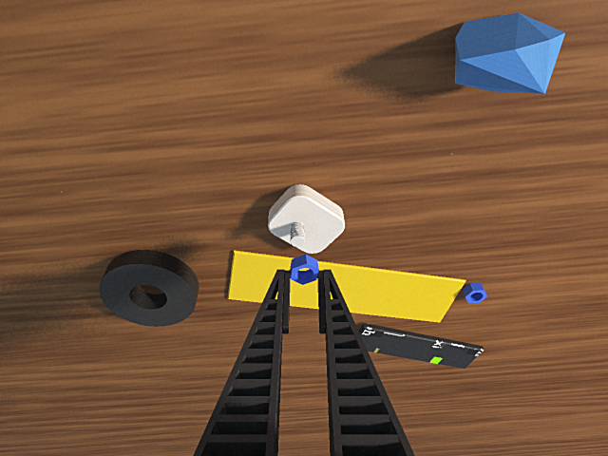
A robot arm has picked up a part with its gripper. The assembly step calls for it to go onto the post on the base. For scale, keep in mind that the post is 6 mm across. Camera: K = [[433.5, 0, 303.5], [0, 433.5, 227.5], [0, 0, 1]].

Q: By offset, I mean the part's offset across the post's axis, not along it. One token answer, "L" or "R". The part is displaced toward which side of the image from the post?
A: R
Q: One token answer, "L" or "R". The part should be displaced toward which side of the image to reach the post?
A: L
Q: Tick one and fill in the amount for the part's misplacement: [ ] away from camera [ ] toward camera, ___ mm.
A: Toward camera, 2.1 mm
